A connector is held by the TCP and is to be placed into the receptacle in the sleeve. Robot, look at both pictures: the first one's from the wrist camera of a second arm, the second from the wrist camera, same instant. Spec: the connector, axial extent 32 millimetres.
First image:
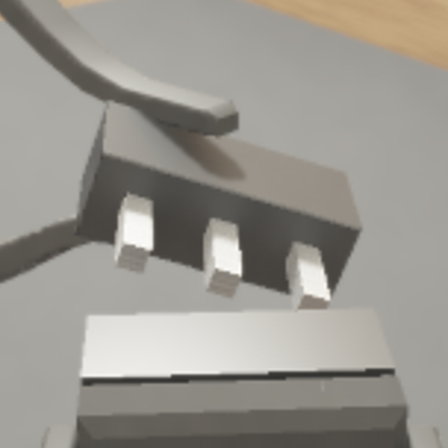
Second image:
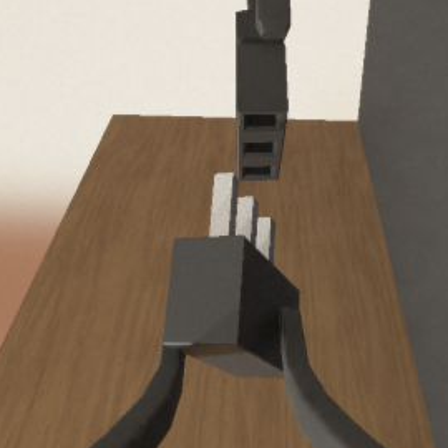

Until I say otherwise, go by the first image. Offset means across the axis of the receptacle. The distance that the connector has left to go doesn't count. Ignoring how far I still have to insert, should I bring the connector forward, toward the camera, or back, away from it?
I should bring it back.
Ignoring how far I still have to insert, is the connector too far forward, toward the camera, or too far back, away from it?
It's too far forward.
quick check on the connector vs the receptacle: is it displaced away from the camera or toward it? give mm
toward the camera, 2.9 mm
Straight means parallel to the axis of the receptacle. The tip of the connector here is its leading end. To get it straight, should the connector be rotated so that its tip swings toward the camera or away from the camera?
Toward the camera
